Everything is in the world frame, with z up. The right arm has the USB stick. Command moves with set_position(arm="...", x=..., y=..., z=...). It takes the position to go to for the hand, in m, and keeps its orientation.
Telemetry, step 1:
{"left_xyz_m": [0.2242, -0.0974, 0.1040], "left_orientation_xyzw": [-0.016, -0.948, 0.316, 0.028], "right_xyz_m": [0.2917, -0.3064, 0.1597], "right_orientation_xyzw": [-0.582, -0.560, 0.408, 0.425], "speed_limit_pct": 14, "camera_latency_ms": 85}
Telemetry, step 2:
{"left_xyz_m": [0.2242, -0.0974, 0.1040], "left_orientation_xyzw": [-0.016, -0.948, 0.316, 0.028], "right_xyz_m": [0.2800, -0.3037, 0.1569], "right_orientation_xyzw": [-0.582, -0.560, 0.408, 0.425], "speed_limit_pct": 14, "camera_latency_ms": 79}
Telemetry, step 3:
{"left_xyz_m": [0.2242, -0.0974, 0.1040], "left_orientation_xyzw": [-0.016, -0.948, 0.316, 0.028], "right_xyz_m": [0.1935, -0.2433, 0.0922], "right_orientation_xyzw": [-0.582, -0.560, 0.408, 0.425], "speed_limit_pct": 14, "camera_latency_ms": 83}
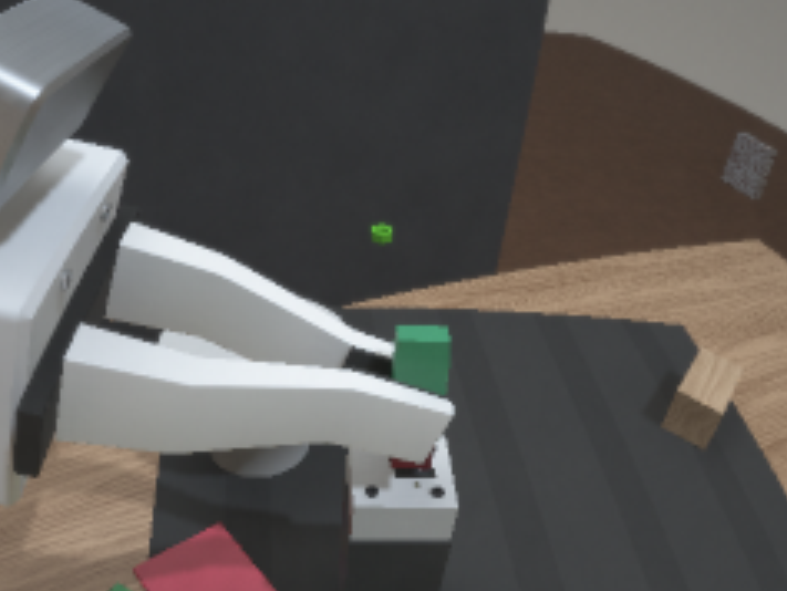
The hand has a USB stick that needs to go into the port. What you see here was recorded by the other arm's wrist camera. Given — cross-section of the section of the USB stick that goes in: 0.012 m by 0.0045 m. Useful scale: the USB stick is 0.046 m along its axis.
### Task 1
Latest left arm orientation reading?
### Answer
[-0.016, -0.948, 0.316, 0.028]
